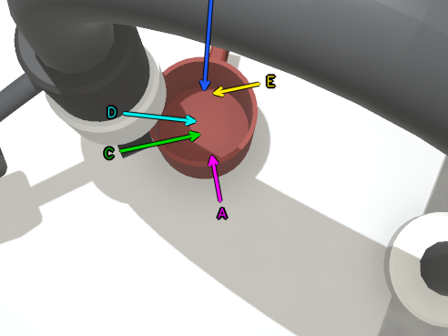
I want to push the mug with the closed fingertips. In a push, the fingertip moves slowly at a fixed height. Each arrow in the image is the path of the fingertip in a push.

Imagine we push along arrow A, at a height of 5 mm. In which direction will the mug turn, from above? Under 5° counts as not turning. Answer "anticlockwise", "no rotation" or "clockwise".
no rotation
